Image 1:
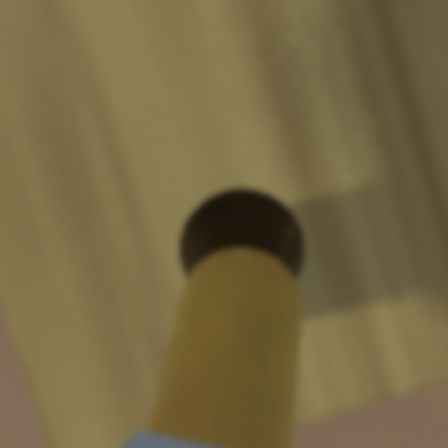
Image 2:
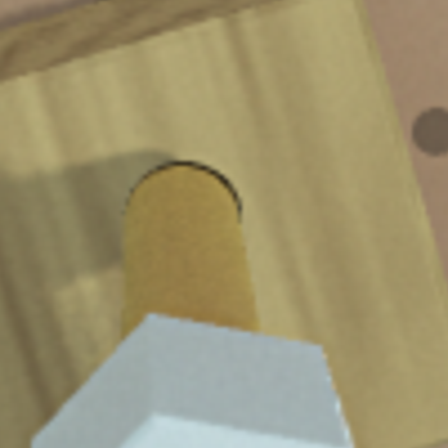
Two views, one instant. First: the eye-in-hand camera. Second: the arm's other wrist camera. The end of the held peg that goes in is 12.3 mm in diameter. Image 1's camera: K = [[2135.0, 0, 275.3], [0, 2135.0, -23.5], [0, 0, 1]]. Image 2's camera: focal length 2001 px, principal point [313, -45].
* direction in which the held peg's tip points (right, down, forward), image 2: [-0.09, -0.15, 0.99]
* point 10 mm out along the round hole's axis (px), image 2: [182, 245]
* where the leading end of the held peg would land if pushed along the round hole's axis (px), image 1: [242, 275]
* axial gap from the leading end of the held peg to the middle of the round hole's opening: 11.1 mm

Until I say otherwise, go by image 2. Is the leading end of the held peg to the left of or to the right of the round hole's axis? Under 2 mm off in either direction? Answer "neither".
neither
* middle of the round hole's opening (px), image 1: [242, 249]
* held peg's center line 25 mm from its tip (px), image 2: [188, 296]
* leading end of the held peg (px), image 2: [181, 222]
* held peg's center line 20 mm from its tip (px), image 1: [230, 375]
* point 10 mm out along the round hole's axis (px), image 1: [240, 277]
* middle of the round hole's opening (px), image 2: [183, 218]
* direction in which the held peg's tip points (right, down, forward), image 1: [0.03, -0.15, 0.99]

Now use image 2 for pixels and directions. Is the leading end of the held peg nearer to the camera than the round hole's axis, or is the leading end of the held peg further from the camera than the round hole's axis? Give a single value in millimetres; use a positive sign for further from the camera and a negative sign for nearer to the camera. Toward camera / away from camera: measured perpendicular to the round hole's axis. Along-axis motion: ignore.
-2.8
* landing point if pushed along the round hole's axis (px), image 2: [182, 194]

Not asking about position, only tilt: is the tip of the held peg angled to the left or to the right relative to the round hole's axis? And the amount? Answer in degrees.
2 deg left

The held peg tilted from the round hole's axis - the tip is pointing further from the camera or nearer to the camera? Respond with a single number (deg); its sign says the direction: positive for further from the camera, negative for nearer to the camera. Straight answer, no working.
0
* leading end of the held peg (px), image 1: [241, 307]
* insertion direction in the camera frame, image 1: [0.00, -0.15, 0.99]
